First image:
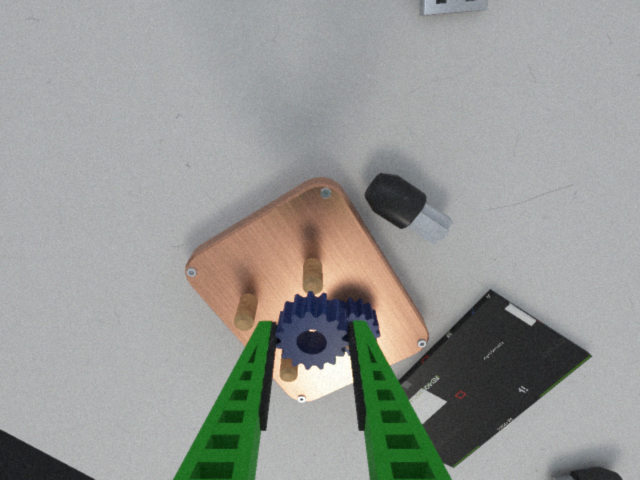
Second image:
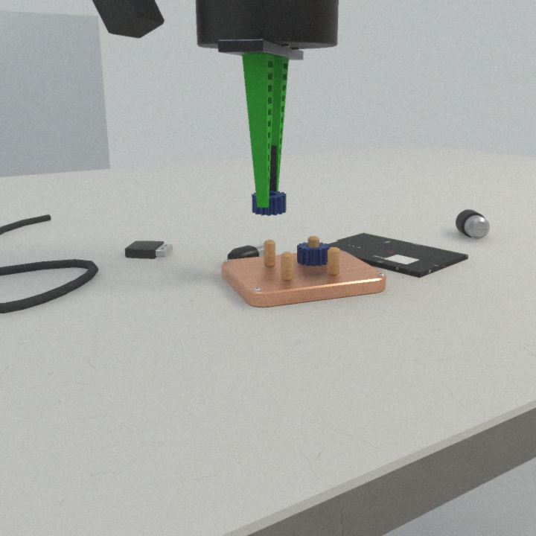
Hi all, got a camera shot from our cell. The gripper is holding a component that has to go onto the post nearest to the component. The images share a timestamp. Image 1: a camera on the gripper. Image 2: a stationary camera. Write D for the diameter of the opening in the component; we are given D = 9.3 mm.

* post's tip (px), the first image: [312, 288]
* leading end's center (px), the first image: [313, 319]
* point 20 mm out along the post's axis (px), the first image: [312, 321]
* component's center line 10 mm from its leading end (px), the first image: [311, 339]
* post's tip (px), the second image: [269, 240]
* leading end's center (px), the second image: [269, 211]
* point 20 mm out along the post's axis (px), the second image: [269, 211]
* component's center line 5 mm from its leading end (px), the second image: [269, 203]
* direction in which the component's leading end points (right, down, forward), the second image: [0.01, 0.94, 0.34]
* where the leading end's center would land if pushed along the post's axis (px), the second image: [269, 240]
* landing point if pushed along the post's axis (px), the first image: [313, 287]
